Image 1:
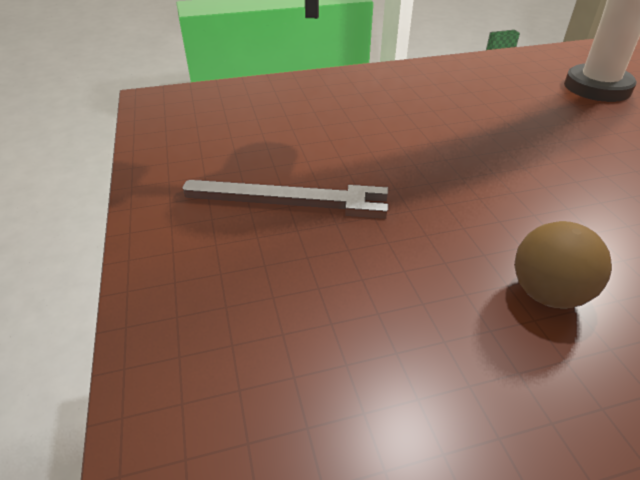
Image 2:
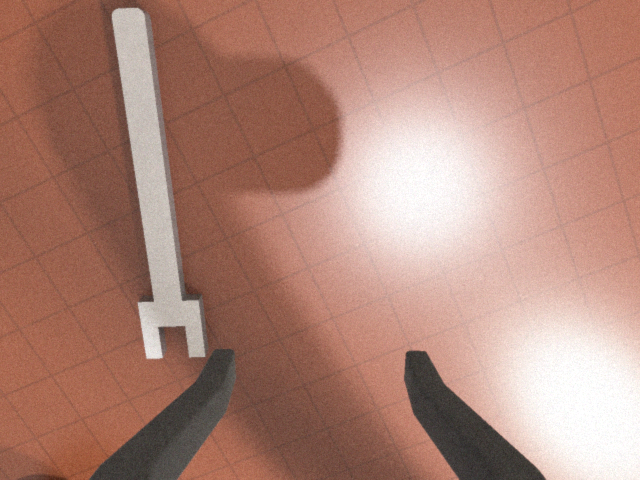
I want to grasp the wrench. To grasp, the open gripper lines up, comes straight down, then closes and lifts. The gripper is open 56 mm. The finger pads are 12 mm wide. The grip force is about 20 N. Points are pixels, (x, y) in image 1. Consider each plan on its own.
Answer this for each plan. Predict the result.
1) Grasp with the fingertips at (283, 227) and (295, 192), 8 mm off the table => A finger hits the wrench on the way in.
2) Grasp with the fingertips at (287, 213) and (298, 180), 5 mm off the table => It's held firmly, and lifts cleanly.
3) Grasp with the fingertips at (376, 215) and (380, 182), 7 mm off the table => It swings in the fingers, since they grip too far from its center of mass.
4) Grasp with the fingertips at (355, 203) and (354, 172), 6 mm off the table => A finger hits the wrench on the way in.
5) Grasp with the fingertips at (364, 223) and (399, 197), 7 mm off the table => It swings in the fingers, since they grip too far from its center of mass.
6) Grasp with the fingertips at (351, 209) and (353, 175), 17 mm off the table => The fingers miss it, and close on air.
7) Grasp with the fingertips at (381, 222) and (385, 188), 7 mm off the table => It swings in the fingers, since they grip too far from its center of mass.
